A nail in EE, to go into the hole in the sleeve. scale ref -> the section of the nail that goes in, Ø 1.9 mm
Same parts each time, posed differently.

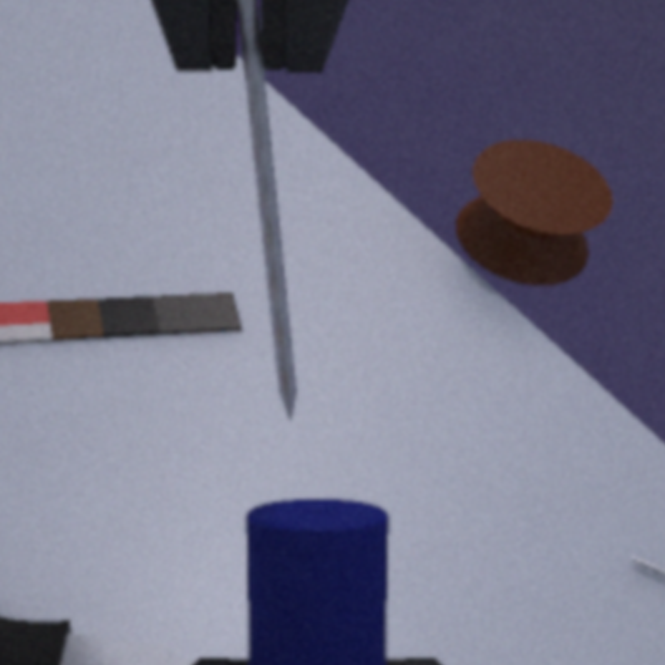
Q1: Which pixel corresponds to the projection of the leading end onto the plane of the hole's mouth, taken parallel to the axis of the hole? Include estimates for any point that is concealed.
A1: (291, 511)

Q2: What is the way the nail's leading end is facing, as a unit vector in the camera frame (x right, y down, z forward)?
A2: [0.10, 0.95, 0.29]

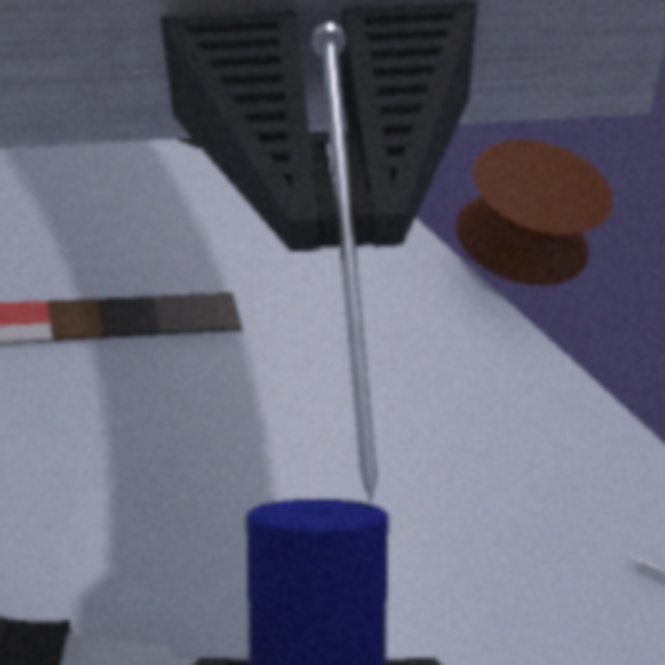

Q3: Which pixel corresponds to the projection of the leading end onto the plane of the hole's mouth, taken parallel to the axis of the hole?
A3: (371, 508)

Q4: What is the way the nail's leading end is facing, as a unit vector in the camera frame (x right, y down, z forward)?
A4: [0.07, 0.95, -0.31]

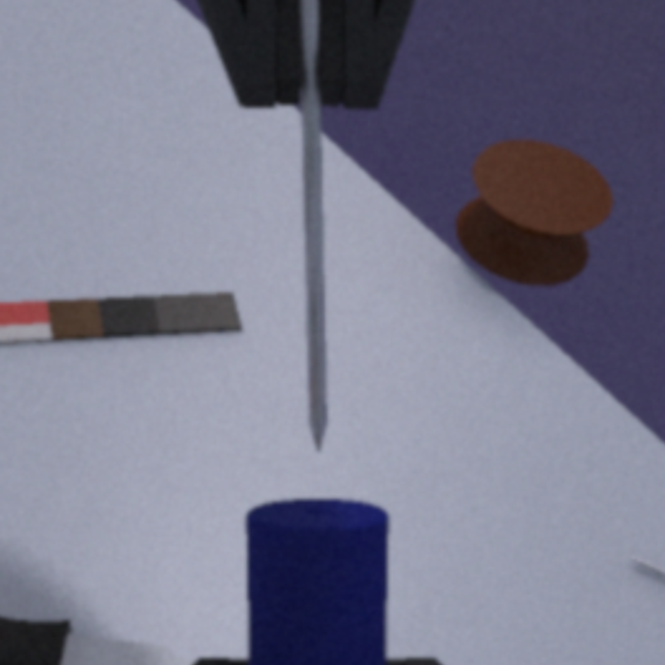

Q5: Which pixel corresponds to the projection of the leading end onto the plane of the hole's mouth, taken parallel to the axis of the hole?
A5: (318, 513)

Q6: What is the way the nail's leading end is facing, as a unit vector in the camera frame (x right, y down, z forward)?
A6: [0.02, 0.97, 0.23]

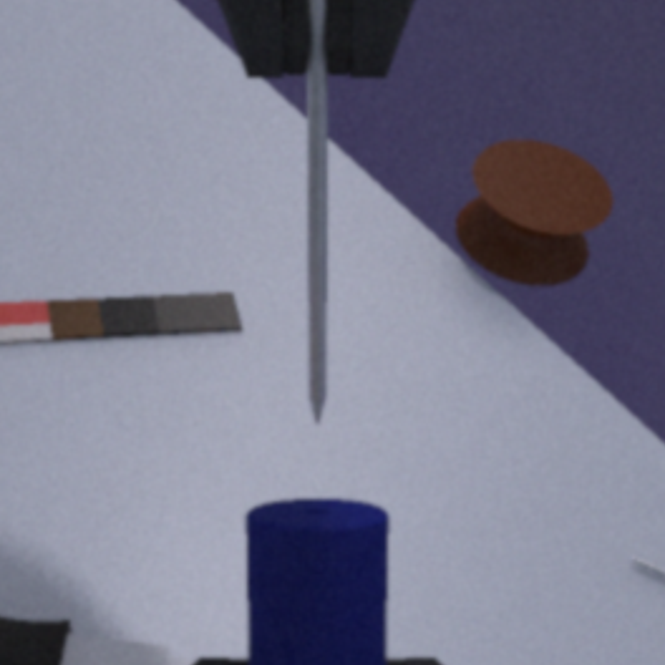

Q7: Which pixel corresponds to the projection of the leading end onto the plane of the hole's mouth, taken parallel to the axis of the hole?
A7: (317, 511)

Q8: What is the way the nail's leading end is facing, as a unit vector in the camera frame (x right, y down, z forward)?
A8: [0.00, 0.96, 0.27]

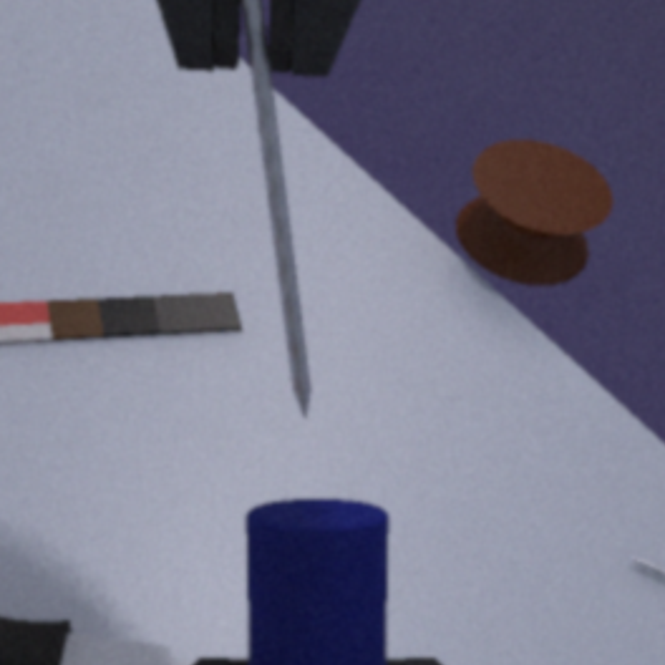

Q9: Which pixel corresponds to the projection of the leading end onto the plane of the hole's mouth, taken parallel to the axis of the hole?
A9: (305, 511)

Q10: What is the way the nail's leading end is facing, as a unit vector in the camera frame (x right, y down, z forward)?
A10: [0.13, 0.95, 0.27]

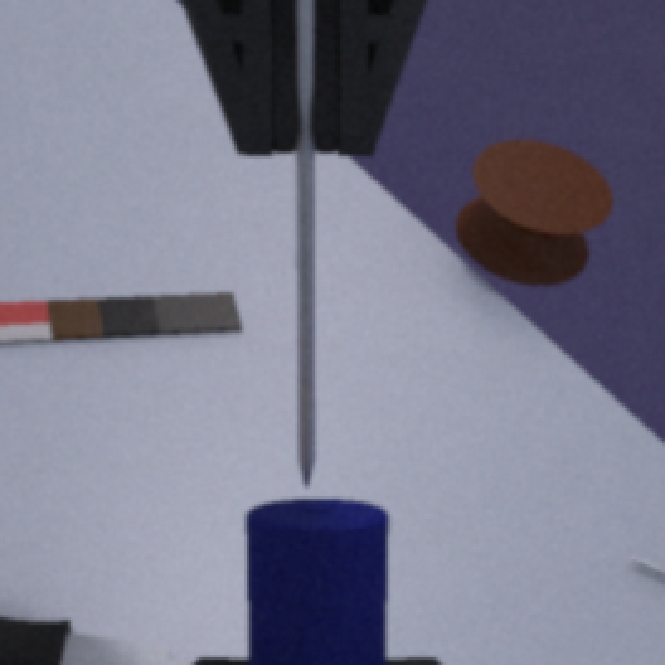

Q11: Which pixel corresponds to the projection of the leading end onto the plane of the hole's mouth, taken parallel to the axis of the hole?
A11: (306, 509)

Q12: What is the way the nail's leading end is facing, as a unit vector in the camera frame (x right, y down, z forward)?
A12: [0.00, 0.96, 0.27]

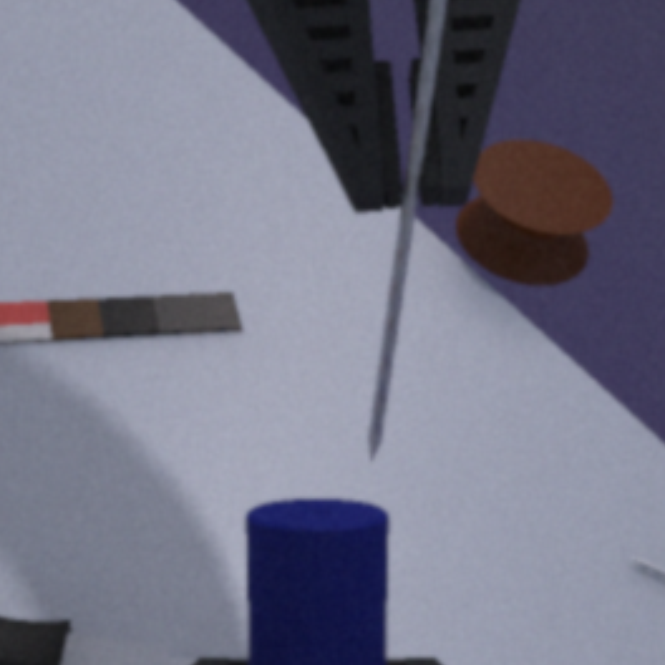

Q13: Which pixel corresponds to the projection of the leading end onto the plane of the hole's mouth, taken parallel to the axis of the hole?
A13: (371, 461)

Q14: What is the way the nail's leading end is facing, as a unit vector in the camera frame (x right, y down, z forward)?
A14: [-0.12, 0.90, 0.42]

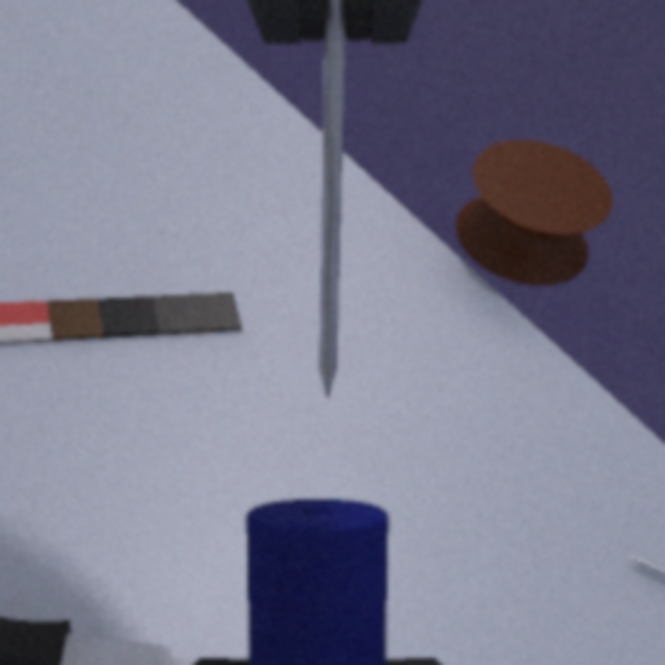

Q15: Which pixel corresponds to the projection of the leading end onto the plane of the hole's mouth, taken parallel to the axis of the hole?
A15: (327, 511)

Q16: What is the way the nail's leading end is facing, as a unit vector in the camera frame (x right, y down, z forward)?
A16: [-0.02, 0.95, 0.32]
